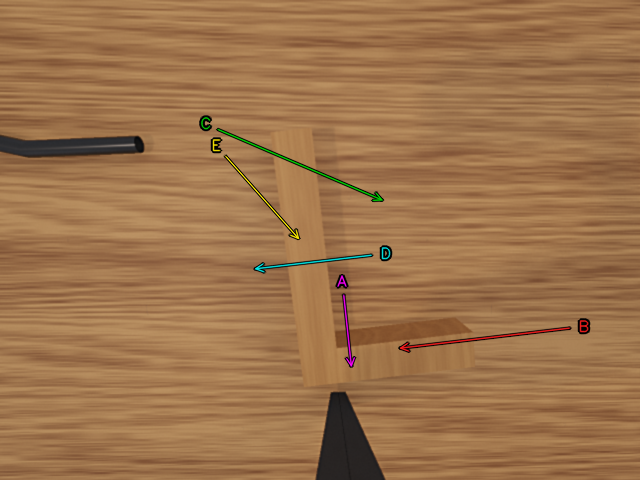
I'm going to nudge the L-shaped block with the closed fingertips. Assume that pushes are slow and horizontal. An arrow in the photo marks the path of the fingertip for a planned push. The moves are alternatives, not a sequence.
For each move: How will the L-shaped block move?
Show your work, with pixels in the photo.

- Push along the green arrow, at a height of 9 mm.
Center of mass: (341, 293)
Path: (217, 129) to (381, 199)
Looking along the push, its line passes 41 mm left of the center of mass.
Pushing on the left turns it clockwise.
Answer: It slides, and turns clockwise by about 35° (seen from above).

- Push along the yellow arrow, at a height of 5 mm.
Center of mass: (341, 293)
Path: (225, 156) to (298, 238)
Looking along the push, its line passes 1 mm left of the center of mass.
The fingertip meets that side 56° from head-on, so it slides along it, and the force ends up left of the center of mass.
That turns it clockwise.
Answer: It slides, and turns clockwise by about 10° (seen from above).
